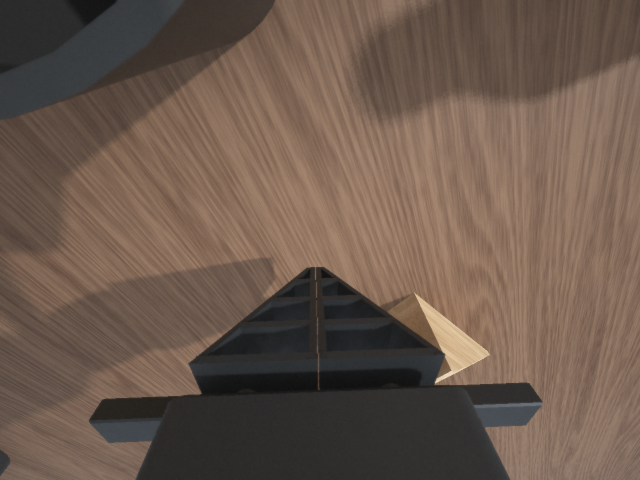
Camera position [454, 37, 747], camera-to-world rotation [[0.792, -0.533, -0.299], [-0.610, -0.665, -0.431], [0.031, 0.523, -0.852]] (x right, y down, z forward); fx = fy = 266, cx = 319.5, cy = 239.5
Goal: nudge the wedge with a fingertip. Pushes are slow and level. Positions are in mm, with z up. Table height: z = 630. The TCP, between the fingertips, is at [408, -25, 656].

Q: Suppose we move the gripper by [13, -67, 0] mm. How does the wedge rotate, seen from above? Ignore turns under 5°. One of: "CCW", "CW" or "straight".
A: straight

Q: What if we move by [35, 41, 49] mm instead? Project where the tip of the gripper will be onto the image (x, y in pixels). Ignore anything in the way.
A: [334, 231]

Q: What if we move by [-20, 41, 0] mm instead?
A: [213, 243]
